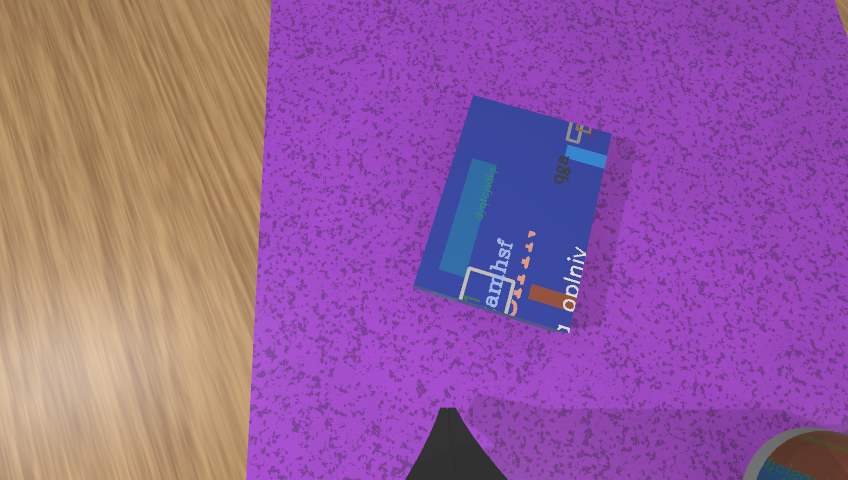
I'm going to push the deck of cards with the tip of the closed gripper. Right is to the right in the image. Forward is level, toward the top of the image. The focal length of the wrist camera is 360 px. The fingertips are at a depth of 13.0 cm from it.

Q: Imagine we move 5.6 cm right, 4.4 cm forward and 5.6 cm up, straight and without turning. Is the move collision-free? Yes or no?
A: Yes
